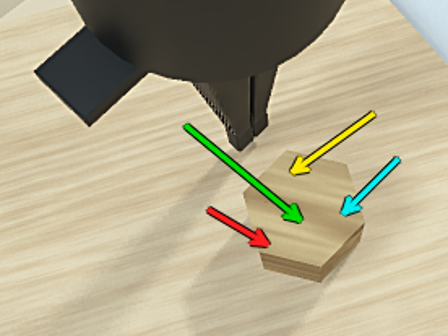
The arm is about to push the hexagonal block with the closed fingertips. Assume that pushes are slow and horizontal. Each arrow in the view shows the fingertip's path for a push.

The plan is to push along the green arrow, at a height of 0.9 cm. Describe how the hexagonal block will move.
It slides along with almost no turn.
